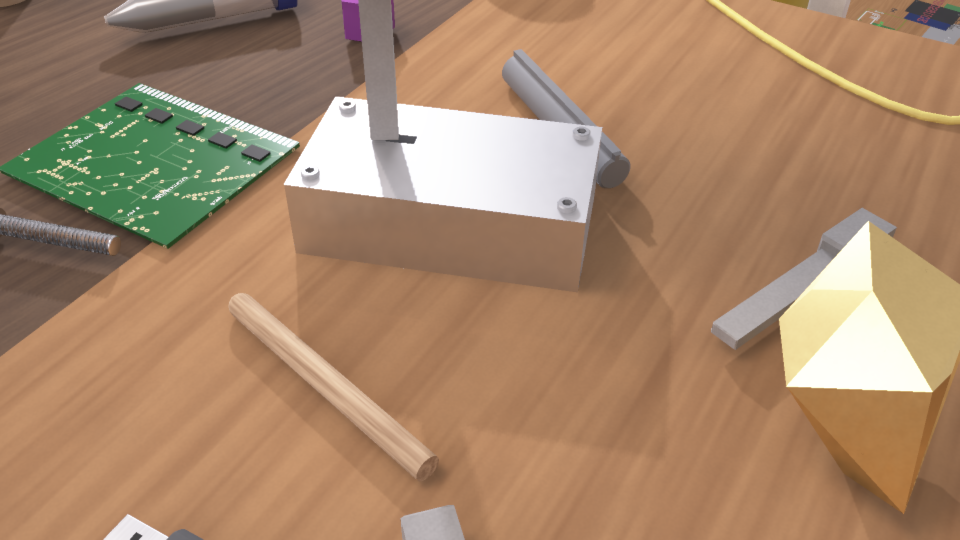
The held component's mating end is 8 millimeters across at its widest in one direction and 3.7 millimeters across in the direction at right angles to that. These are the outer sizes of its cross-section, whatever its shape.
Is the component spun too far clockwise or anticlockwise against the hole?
anticlockwise
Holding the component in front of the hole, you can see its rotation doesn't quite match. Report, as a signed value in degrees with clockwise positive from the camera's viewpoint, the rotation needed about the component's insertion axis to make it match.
+12.7 degrees
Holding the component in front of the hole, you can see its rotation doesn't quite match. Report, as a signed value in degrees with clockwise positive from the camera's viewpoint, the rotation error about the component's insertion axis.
-12.7 degrees
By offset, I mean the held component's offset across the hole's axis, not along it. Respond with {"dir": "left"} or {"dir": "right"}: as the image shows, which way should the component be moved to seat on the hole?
{"dir": "right"}
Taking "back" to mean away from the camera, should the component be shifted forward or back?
forward
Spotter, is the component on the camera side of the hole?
No
